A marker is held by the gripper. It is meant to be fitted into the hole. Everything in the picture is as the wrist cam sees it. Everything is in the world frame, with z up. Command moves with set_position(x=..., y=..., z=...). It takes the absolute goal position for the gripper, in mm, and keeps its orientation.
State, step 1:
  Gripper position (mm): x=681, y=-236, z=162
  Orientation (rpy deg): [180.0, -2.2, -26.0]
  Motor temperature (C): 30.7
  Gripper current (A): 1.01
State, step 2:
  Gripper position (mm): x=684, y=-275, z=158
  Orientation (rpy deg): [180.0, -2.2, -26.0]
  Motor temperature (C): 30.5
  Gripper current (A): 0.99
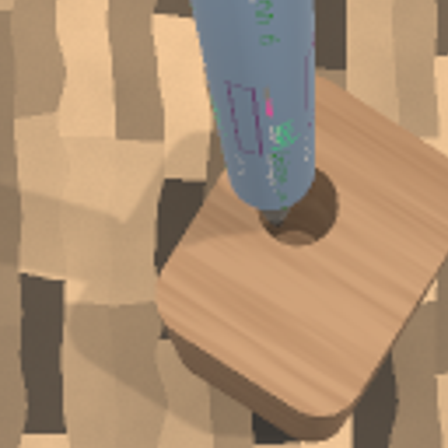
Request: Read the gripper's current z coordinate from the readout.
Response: 158

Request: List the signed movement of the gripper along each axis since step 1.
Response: x=3, y=-39, z=-4

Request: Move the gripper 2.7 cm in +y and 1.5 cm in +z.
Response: set_position(x=684, y=-248, z=173)
